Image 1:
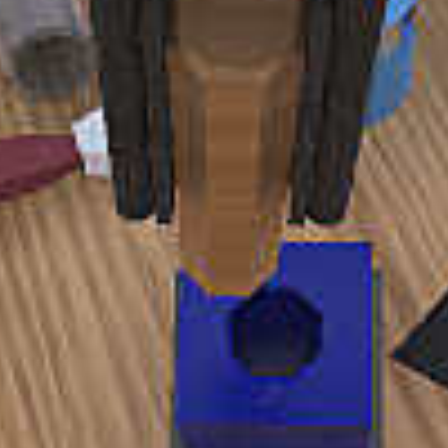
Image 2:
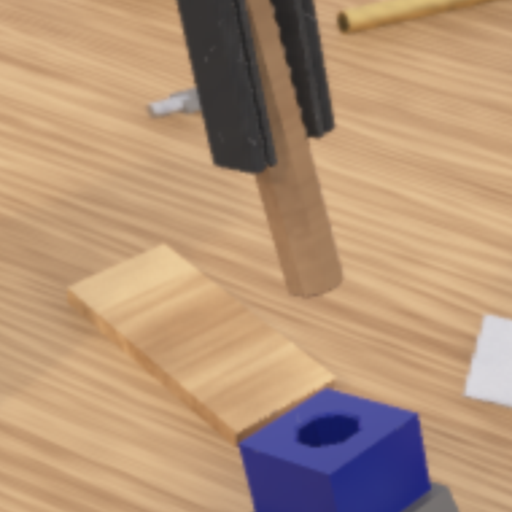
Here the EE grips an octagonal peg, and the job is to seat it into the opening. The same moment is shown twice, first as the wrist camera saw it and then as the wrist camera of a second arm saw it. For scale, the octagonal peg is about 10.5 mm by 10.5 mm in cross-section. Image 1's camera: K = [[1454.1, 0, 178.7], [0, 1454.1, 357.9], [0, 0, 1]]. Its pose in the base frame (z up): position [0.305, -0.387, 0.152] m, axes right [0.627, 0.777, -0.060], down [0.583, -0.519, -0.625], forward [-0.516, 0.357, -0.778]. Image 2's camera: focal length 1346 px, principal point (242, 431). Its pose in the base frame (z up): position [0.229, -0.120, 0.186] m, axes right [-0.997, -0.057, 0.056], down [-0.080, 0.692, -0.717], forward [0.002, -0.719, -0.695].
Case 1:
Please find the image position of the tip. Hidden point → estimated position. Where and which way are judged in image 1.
(229, 253)

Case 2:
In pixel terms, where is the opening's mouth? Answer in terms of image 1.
(275, 330)

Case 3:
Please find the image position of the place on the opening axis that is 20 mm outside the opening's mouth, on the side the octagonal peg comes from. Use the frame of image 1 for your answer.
(272, 278)

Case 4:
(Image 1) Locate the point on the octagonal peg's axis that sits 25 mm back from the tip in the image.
(232, 169)

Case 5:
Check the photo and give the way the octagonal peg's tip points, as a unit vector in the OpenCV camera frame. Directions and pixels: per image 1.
[0.02, 0.25, 0.97]

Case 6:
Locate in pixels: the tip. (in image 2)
(317, 286)

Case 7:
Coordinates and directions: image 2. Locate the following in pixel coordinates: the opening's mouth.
(327, 428)

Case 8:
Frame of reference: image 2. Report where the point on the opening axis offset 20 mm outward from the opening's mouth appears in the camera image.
(307, 335)

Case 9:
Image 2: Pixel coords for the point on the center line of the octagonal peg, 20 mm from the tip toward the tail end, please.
(289, 185)

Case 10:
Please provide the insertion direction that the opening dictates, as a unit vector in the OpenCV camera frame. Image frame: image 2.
[0.21, 0.86, 0.46]

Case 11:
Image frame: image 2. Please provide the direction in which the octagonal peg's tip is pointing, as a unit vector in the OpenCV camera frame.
[0.27, 0.84, 0.46]

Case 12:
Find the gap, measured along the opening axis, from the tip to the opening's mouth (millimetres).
28.1

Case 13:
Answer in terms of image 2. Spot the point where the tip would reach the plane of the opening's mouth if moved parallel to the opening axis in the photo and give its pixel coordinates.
(343, 417)

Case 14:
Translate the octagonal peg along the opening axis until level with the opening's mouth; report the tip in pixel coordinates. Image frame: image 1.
(239, 330)

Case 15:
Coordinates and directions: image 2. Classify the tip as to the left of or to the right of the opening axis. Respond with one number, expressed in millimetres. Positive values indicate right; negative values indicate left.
3.5

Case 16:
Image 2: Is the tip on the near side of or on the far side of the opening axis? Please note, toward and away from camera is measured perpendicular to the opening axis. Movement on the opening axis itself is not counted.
far side

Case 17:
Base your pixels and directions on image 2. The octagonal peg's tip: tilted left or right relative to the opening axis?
right

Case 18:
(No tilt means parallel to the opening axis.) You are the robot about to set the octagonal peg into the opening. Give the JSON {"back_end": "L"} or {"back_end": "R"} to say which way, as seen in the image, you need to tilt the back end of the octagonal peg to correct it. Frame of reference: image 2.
{"back_end": "R"}
